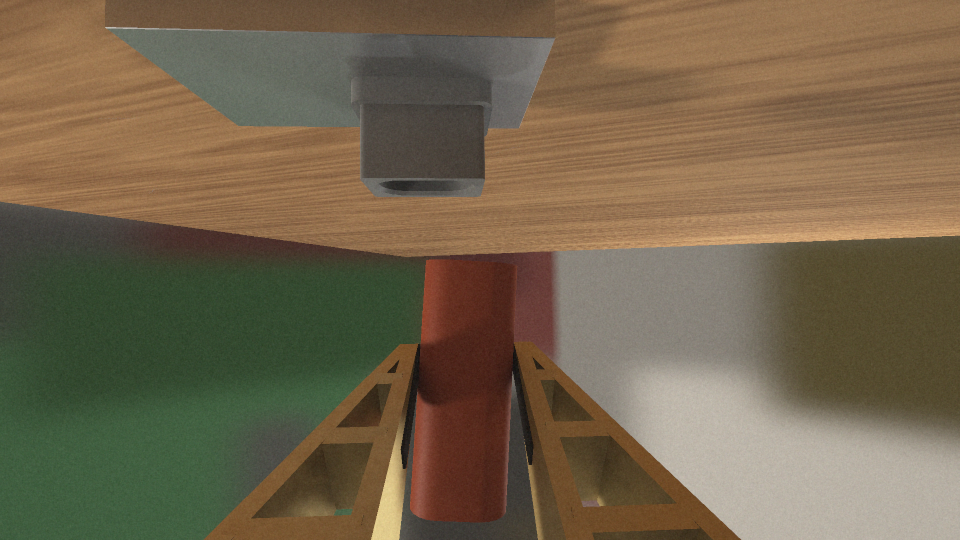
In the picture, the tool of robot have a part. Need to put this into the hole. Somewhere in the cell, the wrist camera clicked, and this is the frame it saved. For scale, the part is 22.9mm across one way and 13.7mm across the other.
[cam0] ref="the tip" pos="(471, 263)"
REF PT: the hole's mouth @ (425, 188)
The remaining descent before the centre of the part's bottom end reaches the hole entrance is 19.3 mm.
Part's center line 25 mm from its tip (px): (466, 365)
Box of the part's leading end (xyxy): [426, 259, 517, 267]
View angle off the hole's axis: 76.5°
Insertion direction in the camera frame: [-0.01, -1.00, 0.04]
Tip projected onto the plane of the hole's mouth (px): (470, 187)
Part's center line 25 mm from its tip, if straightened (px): (473, 364)
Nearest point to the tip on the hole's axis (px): (426, 264)

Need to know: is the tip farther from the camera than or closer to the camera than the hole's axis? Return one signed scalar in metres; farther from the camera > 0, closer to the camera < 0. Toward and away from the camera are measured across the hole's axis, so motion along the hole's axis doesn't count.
-0.0013

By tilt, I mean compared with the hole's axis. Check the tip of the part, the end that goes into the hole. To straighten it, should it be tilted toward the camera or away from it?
Toward the camera

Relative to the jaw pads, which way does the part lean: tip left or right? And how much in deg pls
4.0° right

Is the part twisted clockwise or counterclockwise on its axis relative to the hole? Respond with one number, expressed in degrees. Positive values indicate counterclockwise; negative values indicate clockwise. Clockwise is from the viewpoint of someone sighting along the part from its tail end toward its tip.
1.4

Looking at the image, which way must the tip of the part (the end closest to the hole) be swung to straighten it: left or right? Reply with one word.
left

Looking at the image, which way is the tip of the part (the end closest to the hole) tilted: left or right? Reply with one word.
right
